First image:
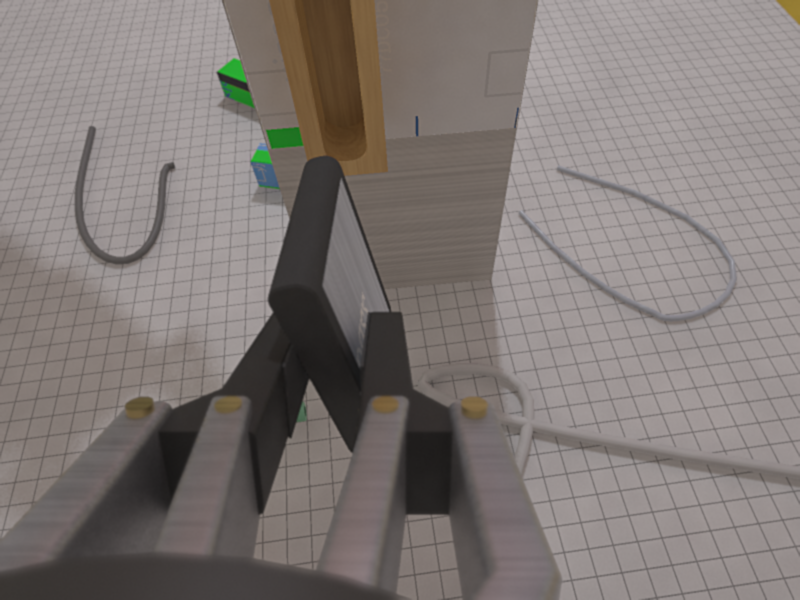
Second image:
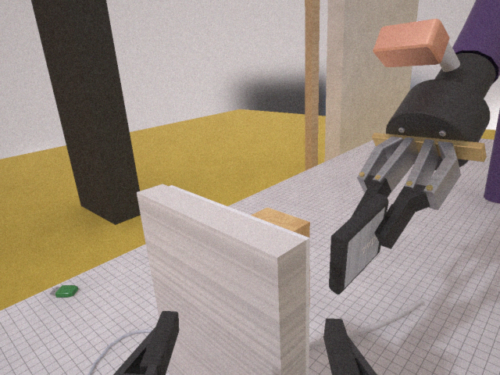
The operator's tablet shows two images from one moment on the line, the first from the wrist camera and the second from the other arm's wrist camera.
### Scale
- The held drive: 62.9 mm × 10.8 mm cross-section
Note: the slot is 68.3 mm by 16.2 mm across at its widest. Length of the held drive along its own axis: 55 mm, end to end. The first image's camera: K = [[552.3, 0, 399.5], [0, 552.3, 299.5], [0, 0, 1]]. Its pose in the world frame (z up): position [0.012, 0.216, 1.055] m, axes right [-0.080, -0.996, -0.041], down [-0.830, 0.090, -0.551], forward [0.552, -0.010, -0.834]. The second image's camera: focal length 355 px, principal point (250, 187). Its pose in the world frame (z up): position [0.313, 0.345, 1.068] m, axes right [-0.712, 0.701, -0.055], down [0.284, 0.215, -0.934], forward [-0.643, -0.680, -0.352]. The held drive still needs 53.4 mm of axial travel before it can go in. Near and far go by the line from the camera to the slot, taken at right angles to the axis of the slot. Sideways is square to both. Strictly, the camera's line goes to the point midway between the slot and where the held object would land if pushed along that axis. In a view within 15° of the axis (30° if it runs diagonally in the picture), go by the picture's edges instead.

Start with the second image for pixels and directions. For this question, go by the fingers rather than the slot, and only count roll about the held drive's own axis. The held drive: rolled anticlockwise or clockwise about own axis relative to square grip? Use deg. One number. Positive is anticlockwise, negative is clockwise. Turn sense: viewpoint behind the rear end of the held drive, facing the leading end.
14
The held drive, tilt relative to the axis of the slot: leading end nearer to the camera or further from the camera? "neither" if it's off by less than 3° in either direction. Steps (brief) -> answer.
Leading end at (335, 267)
50 mm back along its center line: (374, 228)
If it were straight, that would be at (370, 240)
The difference has a component of 12.3 px nearer to the camera
At about 1.02 px/mm, that's 12.3 / 1.02 = 12.1 mm
Its rear end leans asin(12.1 / 50) = 14° that way, so its leading end points further from the camera
=> Further
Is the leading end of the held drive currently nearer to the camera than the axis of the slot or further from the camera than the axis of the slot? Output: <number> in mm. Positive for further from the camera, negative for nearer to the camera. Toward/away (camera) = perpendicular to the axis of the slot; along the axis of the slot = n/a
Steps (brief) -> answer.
The second image: leading end at (335, 267), slot at (288, 277)
The first image: leading end at (352, 246), slot at (335, 83)
Let g be the gap along the axis, d the offset away from the second image's camera, and s the offset downward in the second image
s ≈ 12.1 mm
In the second image it looks 31.7 mm out along the axis: 0.78 g - 0.62 d + 0.02 s = 31.7
In the first image it looks 46.9 mm out along the axis: 0.57 g + 0.56 d + 0.6 s = 46.9
Solving: g = 53.4 mm, d = 16.4 mm
=> 16.4
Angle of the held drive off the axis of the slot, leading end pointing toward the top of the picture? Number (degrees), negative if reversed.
-6
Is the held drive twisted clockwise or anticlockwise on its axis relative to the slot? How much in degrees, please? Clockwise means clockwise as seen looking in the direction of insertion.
Anticlockwise, 11°
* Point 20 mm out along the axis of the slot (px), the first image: (336, 122)
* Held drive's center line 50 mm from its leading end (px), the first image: (337, 368)
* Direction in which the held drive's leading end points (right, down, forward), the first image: [0.01, -0.67, 0.74]
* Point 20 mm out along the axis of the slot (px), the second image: (309, 263)
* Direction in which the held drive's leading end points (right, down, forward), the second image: [-0.72, 0.49, -0.48]
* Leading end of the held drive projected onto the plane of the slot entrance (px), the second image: (287, 304)
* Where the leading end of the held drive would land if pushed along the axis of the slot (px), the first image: (347, 132)
